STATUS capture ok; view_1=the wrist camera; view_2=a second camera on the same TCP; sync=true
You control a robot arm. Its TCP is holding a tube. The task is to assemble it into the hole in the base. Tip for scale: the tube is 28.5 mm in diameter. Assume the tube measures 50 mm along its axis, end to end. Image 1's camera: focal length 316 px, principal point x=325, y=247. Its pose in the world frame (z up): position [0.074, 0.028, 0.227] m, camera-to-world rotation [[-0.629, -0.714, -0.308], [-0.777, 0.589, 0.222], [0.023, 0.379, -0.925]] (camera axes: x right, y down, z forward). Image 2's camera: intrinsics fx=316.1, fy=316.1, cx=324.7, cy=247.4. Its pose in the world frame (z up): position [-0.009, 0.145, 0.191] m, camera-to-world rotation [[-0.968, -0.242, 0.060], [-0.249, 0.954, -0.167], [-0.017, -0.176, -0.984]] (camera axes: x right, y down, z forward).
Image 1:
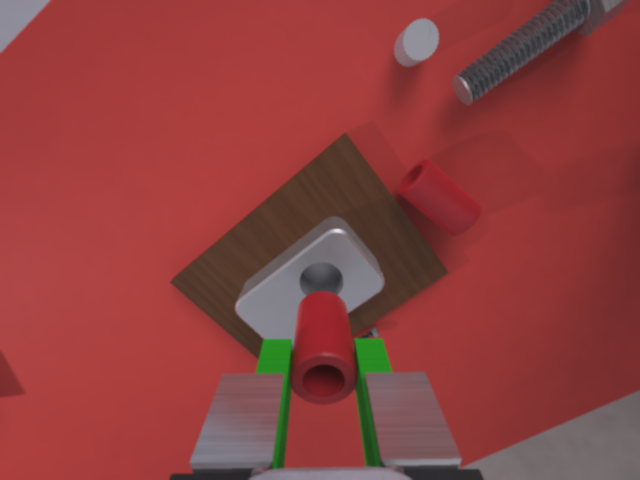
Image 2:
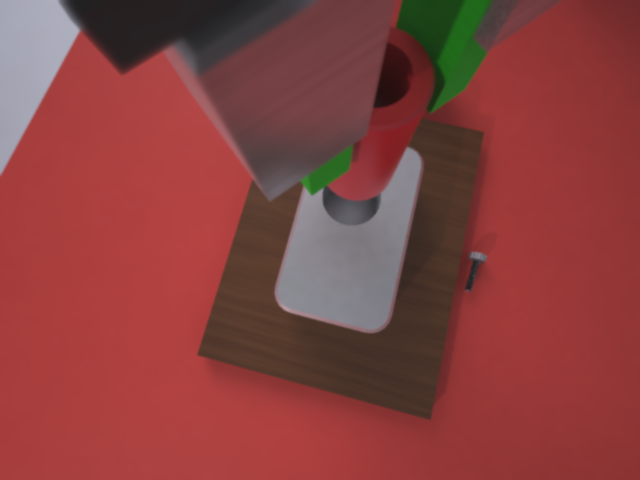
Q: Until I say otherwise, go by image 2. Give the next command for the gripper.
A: It's lined up and straight, so guide it straight in.

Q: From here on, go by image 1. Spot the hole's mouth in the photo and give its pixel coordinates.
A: x=321, y=282

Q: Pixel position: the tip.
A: x=322, y=313

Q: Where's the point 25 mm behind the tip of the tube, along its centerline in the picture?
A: x=322, y=342

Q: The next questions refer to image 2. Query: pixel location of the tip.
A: x=357, y=165

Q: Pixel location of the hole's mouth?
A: x=351, y=197

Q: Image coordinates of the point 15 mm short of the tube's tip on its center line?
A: x=361, y=146

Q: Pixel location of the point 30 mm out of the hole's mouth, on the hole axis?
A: x=356, y=172

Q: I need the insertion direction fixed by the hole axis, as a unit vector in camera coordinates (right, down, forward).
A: [0.02, 0.18, 0.98]

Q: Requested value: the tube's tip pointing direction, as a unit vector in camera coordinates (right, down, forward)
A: [0.02, 0.18, 0.98]

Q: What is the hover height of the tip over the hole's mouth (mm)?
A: 36.6

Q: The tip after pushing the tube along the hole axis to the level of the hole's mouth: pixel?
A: x=351, y=197

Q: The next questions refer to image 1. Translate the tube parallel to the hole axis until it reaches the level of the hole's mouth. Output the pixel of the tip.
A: x=321, y=282

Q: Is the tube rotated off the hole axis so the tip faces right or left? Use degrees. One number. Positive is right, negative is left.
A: 0
